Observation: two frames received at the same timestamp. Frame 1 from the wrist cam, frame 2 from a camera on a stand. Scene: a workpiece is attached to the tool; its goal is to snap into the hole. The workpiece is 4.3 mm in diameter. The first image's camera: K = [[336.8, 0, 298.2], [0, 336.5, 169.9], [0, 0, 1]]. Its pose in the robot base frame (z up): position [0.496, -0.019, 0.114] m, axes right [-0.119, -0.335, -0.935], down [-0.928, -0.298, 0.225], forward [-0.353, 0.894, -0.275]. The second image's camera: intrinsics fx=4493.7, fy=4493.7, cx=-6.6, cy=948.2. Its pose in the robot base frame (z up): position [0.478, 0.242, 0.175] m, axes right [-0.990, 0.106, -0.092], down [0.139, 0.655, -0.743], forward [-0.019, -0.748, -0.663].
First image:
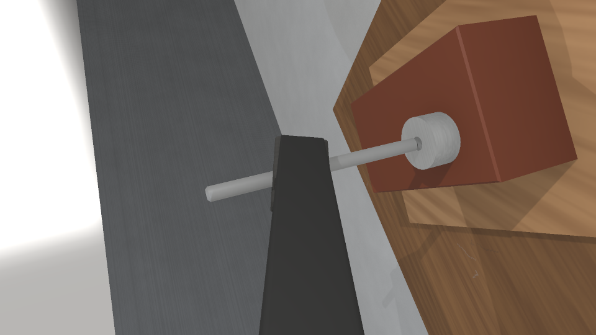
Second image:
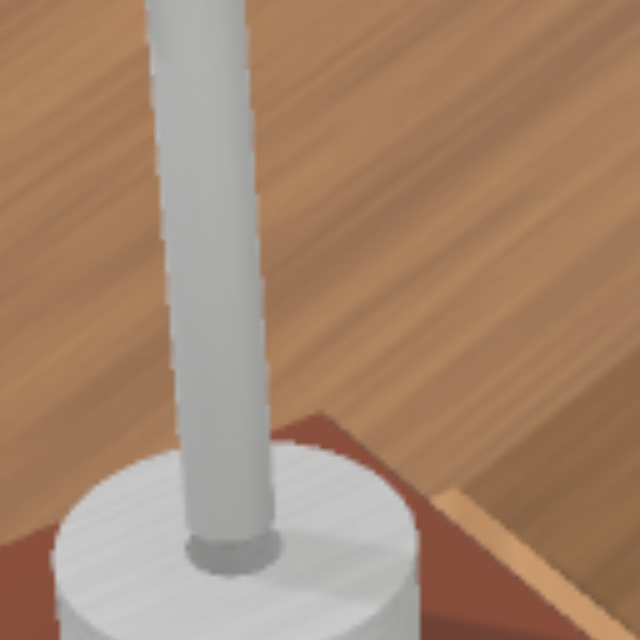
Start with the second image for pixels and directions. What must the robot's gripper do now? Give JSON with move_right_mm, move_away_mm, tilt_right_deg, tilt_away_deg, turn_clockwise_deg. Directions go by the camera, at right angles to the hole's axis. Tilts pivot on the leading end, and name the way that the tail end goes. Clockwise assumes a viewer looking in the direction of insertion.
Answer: {"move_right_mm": 0.1, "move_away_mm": 0.0, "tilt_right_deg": 0, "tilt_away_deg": 0, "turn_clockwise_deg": 0}
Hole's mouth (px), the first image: [417, 143]
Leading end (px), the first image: [414, 144]
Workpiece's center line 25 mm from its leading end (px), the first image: [346, 160]
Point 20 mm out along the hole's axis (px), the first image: [363, 156]
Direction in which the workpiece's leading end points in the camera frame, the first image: [0.93, -0.23, 0.27]
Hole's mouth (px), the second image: [234, 547]
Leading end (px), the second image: [231, 528]
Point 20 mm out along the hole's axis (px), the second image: [209, 191]
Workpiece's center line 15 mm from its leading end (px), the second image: [213, 265]
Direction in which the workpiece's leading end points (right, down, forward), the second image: [0.09, 0.74, 0.66]
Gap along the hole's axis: 1.1 mm
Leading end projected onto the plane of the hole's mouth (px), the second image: [232, 546]
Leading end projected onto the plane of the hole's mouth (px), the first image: [417, 143]
